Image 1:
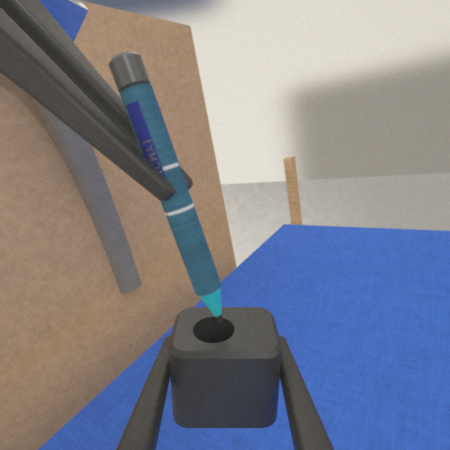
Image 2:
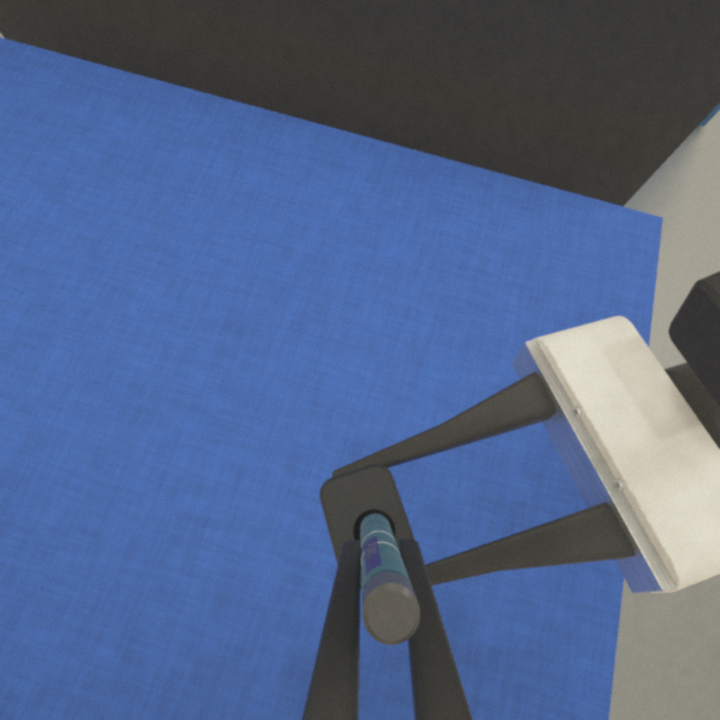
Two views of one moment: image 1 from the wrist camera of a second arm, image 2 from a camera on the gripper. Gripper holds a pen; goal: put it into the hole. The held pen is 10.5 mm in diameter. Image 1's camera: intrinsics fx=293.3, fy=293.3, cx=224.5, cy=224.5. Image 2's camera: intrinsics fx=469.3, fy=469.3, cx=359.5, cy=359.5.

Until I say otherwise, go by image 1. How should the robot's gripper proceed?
Swing the pen's rear end 17.7 degrees right and 3.5 degrees towards the camera, pivoting on its leading end. Move the pen 2.8 mm left. Then guide it straight in.
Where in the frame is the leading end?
(220, 322)
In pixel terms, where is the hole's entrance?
(213, 328)
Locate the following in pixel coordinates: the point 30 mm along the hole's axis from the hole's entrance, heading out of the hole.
(212, 258)
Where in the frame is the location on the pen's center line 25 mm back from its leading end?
(199, 265)
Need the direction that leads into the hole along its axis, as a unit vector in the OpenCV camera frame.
[0.00, 0.96, 0.30]
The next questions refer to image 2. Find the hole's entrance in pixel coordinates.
(374, 530)
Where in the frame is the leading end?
(373, 521)
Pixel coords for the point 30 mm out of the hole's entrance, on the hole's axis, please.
(372, 518)
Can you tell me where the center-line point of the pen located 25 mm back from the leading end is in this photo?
(376, 534)
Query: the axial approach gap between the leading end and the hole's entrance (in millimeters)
3.5 mm
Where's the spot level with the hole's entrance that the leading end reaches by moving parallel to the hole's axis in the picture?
(373, 523)
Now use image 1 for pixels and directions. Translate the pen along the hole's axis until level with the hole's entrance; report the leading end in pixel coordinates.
(220, 330)
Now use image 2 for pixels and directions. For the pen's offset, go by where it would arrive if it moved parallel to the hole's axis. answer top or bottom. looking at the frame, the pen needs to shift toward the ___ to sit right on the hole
bottom
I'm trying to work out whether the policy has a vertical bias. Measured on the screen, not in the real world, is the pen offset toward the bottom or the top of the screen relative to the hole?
Top
